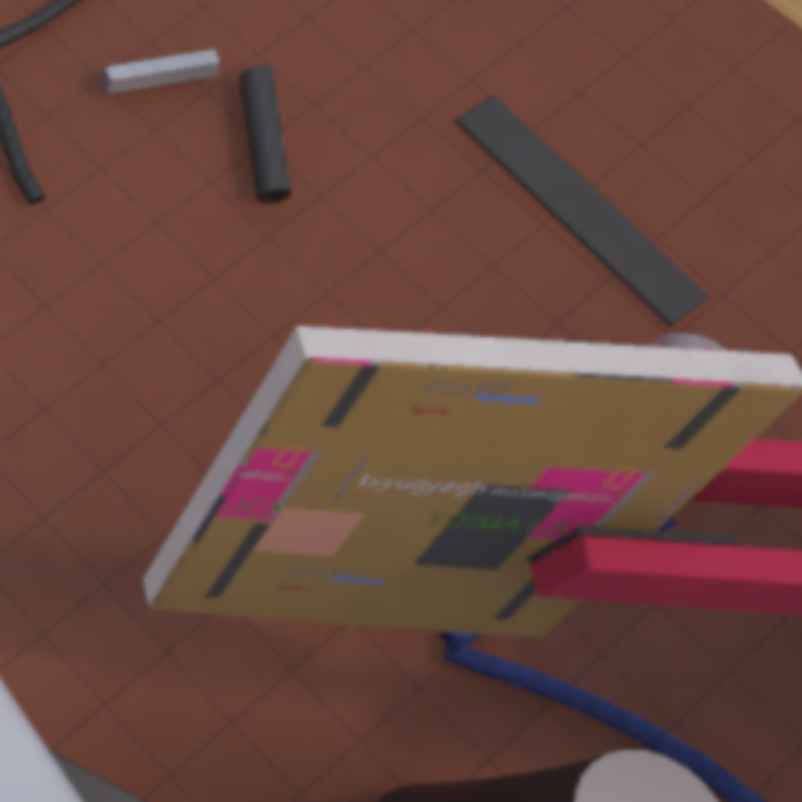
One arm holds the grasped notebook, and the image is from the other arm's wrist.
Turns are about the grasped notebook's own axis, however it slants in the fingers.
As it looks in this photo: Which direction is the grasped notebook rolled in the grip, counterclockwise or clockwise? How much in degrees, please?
13 degrees counterclockwise

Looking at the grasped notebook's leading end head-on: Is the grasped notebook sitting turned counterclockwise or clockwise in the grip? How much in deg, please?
13 degrees counterclockwise

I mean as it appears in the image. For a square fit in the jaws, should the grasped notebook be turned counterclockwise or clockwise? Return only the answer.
clockwise

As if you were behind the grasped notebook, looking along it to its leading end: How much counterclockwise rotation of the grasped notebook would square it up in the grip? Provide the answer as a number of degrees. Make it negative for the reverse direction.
13
